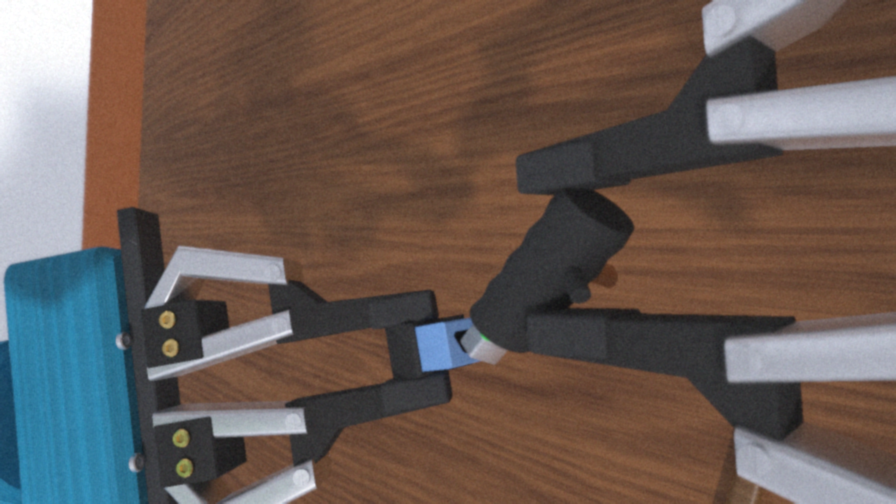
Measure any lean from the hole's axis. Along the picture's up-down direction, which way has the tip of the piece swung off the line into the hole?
Downward
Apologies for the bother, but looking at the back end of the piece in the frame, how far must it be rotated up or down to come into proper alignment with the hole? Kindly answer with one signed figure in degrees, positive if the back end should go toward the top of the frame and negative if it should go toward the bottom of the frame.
-32.7°
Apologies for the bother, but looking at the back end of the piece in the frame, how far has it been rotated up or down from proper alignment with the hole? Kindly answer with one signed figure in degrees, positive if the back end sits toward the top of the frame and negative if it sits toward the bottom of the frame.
+32.7°
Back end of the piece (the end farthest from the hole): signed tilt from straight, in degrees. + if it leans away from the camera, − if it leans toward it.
-3.1°
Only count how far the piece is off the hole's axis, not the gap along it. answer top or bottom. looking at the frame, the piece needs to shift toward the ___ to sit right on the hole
top
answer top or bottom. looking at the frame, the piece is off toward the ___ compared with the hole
bottom
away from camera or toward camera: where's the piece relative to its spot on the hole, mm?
toward camera, 10 mm
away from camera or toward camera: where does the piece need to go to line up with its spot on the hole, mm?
away from camera, 10 mm
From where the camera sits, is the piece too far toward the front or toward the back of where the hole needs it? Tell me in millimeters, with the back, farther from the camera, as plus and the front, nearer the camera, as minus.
-10 mm
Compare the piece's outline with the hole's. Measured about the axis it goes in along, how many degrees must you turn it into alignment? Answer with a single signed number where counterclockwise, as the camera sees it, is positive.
+30.8 degrees
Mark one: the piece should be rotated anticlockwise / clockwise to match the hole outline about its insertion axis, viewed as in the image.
anticlockwise
